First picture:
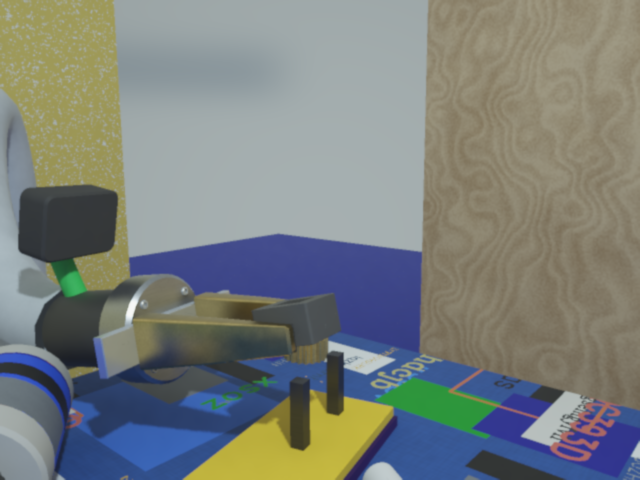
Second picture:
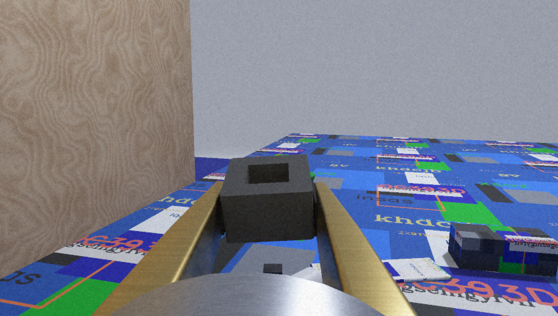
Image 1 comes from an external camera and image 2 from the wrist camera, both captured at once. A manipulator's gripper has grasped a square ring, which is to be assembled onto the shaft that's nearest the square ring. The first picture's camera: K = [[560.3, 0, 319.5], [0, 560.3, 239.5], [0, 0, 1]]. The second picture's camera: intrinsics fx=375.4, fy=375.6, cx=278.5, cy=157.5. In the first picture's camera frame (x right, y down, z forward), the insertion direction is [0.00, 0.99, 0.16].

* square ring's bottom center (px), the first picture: [301, 340]
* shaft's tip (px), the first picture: [299, 380]
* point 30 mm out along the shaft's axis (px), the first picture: [299, 324]
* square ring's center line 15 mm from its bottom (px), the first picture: [295, 311]
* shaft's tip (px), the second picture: [272, 267]
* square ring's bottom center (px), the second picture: [271, 217]
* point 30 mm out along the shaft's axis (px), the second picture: [273, 198]
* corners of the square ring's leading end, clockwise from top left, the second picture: [235, 199], [308, 195], [314, 239], [226, 244]
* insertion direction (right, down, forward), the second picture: [-0.01, 0.98, 0.18]
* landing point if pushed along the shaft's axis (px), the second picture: [270, 267]
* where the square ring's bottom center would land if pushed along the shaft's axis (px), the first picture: [301, 380]
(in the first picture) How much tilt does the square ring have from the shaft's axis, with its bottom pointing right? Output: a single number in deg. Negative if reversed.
+10.0
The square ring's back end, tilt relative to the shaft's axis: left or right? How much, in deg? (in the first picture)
10.0 deg left
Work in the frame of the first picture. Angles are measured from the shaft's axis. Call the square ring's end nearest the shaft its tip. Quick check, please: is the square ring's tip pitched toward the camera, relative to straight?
Yes
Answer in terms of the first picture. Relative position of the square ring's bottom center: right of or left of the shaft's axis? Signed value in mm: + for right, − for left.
+1.0
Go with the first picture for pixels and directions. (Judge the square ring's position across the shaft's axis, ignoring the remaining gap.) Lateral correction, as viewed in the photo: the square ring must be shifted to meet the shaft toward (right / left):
Left
